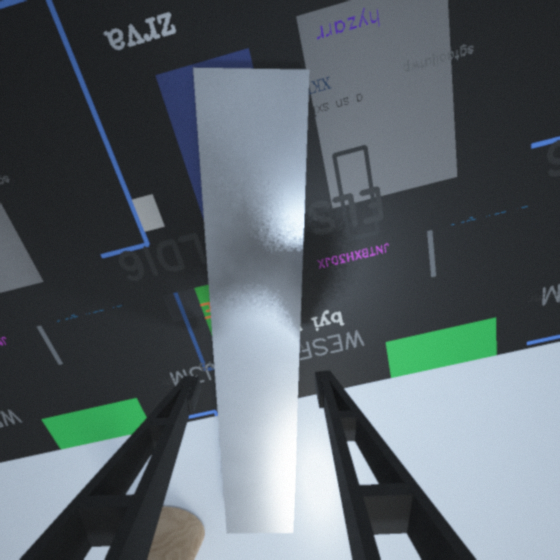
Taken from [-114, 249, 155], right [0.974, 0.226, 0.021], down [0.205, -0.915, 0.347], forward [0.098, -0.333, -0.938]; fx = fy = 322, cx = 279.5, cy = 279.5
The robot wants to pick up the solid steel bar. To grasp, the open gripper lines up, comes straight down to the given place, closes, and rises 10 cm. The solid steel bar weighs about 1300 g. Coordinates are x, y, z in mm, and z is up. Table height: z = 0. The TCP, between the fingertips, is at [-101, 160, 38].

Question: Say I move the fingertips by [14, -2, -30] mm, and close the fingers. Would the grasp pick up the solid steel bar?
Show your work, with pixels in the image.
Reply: Open fingertips: [238, 352] and [331, 349]
Their height above the table: 7 mm
Way in: a finger hits the solid steel bar at [236, 365].
Answer: No.
